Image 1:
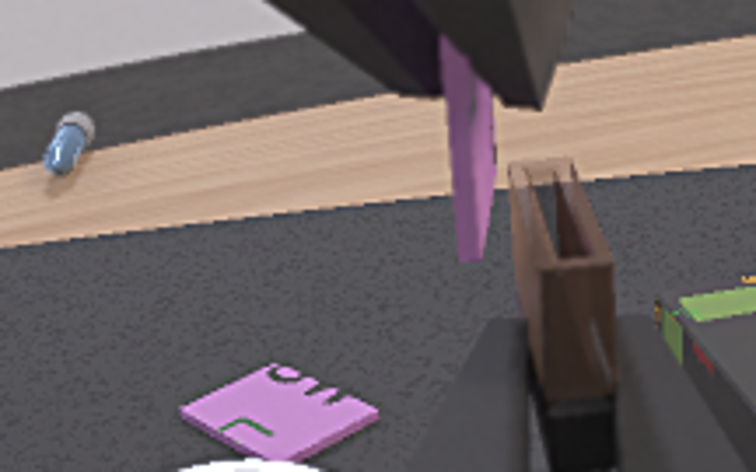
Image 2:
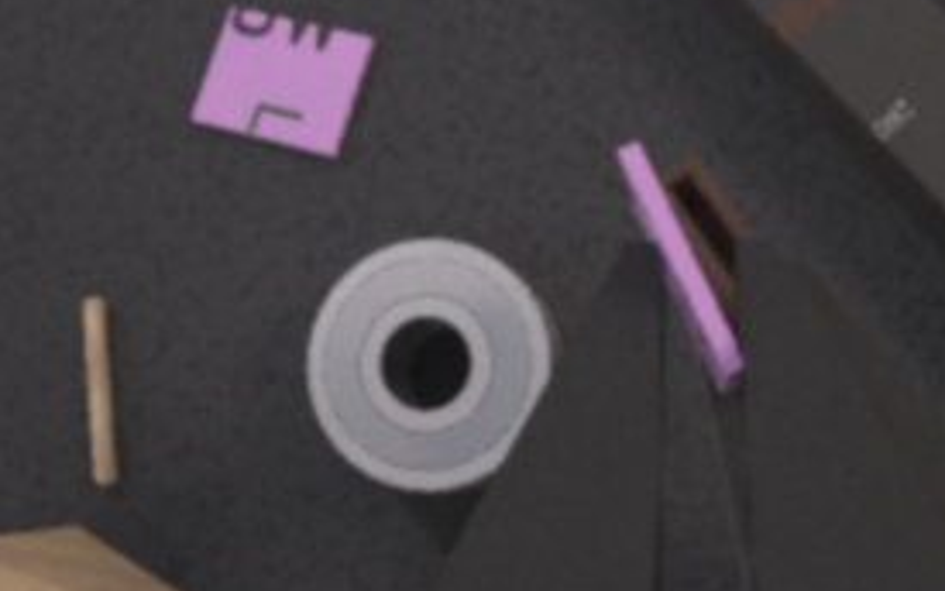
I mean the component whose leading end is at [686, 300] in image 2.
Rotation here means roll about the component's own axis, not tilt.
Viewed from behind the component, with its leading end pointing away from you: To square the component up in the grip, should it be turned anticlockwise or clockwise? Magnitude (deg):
24.7° clockwise
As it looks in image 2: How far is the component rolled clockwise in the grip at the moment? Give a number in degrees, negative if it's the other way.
-24.7
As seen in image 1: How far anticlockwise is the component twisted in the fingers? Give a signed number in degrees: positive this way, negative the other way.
+24.7
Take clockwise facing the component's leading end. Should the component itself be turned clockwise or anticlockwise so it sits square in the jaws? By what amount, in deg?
24.7° anticlockwise
